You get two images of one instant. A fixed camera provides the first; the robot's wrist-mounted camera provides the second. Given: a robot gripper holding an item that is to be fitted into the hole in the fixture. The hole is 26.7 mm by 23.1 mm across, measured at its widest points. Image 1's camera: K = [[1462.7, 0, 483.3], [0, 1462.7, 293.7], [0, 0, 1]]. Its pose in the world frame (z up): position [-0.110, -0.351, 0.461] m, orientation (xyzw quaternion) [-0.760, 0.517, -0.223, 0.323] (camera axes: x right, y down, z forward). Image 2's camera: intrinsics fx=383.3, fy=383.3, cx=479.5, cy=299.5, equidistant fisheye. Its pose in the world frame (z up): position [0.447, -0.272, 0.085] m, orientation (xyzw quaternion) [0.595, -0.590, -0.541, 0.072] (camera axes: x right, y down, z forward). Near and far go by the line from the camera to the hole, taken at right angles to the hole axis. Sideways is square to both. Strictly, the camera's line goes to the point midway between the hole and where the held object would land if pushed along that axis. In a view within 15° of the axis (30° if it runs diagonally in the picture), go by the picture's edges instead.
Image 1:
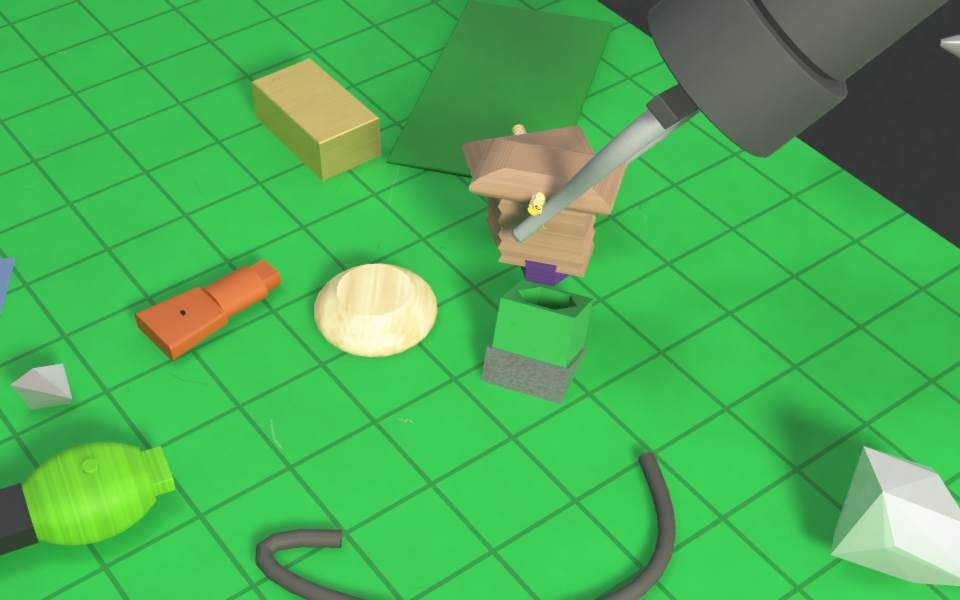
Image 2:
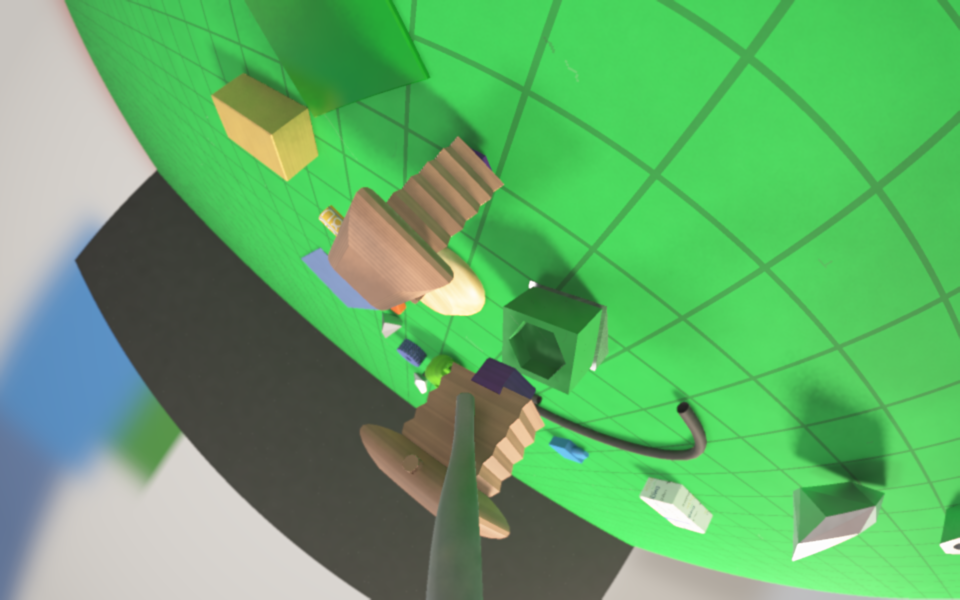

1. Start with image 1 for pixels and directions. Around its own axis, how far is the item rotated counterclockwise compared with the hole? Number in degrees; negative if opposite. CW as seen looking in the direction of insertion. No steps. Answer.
5
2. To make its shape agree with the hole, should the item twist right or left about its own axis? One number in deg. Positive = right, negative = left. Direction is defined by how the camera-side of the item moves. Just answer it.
-5
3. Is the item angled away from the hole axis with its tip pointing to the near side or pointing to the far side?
Far side
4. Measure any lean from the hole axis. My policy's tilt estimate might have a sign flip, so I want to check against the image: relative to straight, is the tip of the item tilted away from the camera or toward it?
The tip is tilted away from the camera.
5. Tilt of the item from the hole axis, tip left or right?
Right
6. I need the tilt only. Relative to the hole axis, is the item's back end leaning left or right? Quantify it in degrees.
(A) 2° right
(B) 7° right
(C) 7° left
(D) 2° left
C
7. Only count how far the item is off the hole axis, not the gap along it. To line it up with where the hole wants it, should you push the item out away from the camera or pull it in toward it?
Push out
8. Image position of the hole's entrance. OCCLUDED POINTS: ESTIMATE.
(547, 298)
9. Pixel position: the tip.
(546, 267)
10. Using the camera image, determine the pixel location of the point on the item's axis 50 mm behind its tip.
(548, 173)
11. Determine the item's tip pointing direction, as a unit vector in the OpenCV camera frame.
[0.01, 0.74, 0.68]
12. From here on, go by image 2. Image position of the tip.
(510, 377)
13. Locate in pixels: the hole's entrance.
(536, 351)
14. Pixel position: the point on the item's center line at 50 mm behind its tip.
(429, 485)
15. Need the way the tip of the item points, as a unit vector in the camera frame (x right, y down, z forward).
[0.58, -0.71, 0.40]
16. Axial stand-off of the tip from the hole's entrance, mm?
14.6 mm
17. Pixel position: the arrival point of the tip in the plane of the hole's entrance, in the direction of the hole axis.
(531, 358)
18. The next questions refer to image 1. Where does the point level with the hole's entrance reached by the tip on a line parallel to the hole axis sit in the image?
(540, 299)
